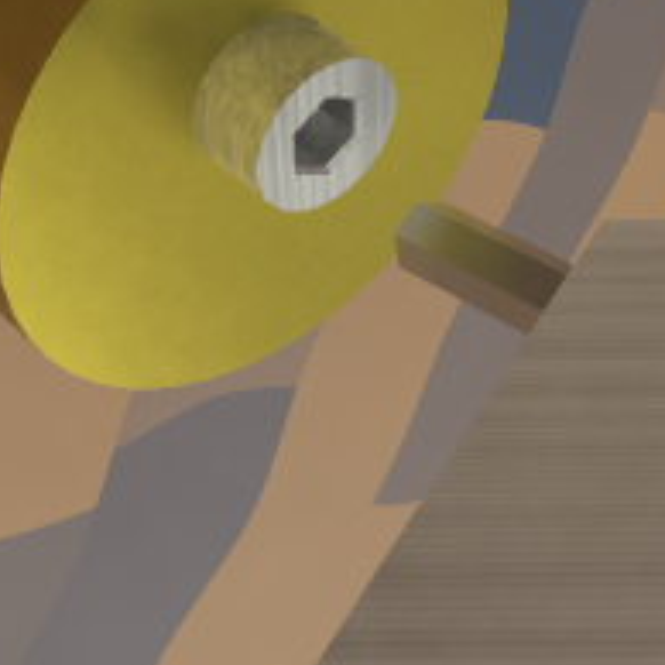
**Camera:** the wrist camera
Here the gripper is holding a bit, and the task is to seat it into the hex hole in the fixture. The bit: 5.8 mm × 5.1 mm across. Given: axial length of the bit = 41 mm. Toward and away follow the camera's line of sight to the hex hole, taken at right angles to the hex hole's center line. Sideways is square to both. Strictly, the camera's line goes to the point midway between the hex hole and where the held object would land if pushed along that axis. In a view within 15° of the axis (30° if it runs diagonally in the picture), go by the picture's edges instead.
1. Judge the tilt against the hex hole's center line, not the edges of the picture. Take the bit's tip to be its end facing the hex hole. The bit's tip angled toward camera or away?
away
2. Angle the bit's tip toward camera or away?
toward
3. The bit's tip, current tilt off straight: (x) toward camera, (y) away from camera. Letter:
y
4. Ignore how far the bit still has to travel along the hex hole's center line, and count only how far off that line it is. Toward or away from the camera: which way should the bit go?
Toward the camera
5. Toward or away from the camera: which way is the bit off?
Away from the camera
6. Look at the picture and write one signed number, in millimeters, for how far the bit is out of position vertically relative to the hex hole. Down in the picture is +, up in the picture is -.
+1.8 mm
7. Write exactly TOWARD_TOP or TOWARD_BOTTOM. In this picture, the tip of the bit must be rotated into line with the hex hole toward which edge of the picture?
TOWARD_TOP
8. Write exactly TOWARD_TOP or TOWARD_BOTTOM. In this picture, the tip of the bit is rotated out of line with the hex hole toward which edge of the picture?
TOWARD_BOTTOM
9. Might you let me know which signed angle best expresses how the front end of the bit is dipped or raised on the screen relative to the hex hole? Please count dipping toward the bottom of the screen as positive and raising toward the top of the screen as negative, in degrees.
+7°
